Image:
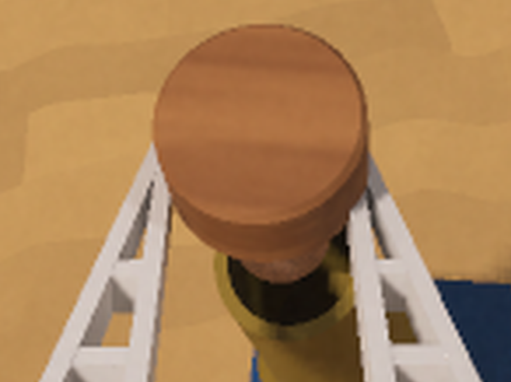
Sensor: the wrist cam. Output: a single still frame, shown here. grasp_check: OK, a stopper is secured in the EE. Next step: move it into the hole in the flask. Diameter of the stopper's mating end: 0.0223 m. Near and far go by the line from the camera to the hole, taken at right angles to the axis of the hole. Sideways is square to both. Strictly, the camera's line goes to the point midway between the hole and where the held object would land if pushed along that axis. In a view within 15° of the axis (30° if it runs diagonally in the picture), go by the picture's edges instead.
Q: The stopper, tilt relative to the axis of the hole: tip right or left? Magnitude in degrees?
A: left, 7°

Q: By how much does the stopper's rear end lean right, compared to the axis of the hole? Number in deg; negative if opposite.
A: 7

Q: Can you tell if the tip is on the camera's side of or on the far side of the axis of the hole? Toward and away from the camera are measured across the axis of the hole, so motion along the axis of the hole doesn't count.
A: far side

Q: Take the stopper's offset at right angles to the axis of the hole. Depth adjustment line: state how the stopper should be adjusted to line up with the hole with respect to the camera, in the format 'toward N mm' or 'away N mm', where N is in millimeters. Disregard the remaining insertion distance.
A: toward 1 mm

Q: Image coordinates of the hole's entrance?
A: [291, 254]

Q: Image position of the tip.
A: [281, 230]

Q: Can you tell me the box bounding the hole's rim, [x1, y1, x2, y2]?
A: [227, 190, 356, 325]

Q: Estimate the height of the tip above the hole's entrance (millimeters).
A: 8 mm

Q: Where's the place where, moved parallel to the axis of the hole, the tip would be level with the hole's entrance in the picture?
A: [290, 248]

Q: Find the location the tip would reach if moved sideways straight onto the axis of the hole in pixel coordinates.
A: [281, 236]

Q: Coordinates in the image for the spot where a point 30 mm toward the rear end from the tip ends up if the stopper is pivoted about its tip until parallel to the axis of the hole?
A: [238, 148]

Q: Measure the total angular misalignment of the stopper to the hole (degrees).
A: 8°
